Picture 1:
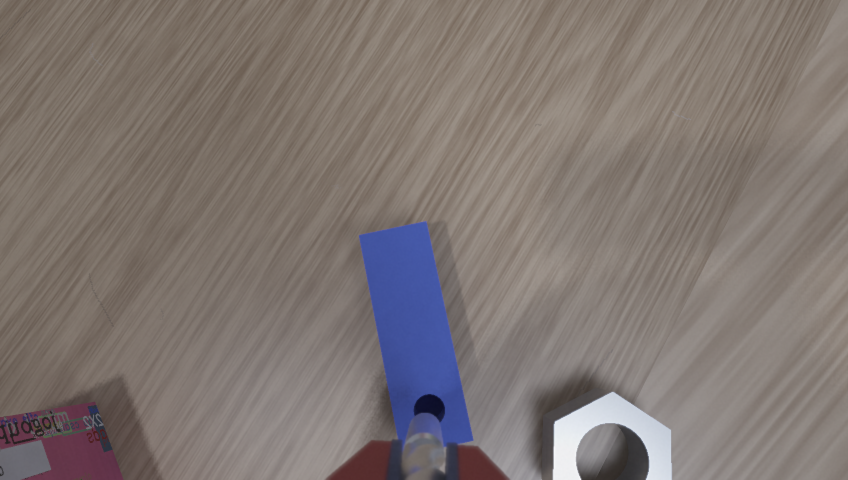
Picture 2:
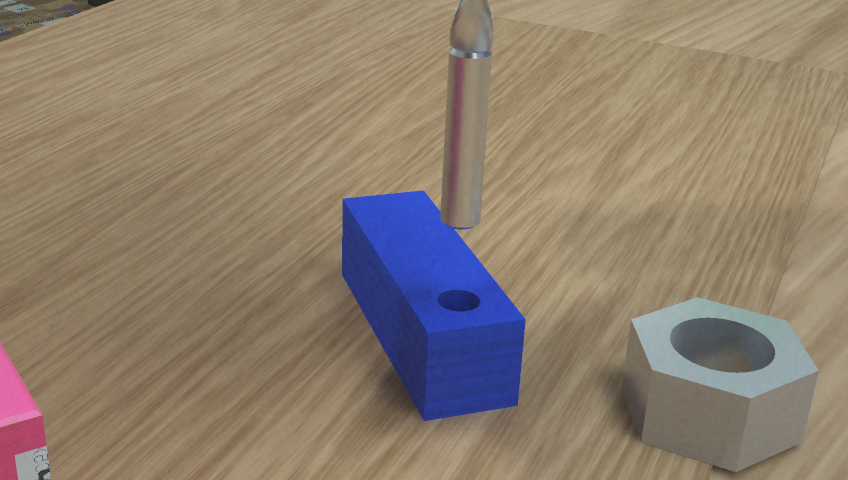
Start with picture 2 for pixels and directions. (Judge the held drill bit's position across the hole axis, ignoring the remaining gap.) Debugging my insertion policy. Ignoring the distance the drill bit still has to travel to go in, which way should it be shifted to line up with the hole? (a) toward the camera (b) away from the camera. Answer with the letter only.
b

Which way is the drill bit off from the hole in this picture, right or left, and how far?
Left, 0.7 mm
